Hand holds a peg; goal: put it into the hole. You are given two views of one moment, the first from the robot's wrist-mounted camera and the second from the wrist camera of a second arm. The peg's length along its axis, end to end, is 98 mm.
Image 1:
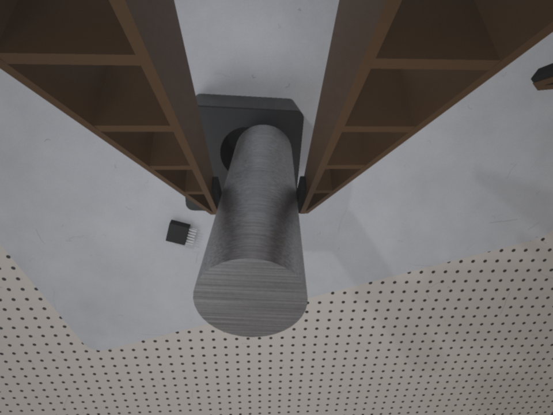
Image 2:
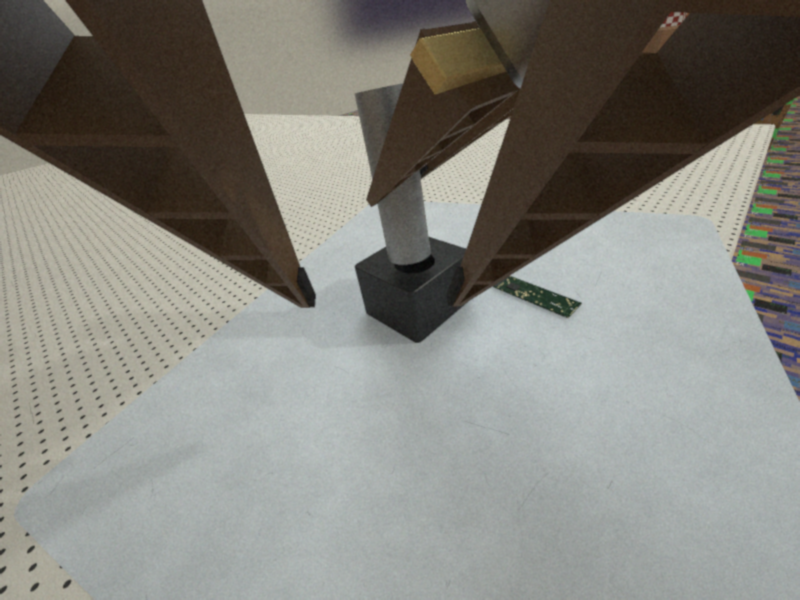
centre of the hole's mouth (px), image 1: [247, 154]
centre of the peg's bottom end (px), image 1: [263, 152]
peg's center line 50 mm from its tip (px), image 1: [259, 203]
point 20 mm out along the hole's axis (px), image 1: [246, 165]
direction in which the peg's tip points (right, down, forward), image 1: [0.00, -0.54, 0.84]
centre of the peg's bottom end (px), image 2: [409, 254]
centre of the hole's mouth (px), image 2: [414, 262]
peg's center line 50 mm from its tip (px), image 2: [396, 179]
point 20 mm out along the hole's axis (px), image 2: [411, 237]
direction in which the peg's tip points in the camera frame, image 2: [0.17, 0.84, 0.52]
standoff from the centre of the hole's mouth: 12.2 mm
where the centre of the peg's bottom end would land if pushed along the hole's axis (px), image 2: [411, 269]
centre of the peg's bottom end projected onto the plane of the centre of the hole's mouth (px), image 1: [263, 145]

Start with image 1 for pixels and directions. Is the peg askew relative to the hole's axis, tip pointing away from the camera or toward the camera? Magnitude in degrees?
toward, 6°

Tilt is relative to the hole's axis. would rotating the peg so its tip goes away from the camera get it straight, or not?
yes

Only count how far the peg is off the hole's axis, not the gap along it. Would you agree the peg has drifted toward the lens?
Yes

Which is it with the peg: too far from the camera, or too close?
Too close to the camera, 5.0 mm.

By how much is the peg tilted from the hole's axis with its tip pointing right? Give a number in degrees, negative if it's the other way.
+3

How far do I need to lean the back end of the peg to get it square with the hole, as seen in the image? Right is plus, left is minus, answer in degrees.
3°

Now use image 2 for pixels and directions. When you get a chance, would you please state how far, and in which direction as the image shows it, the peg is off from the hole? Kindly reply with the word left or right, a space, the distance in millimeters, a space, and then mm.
left 2.9 mm

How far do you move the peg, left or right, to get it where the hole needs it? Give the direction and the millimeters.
2.9 mm right
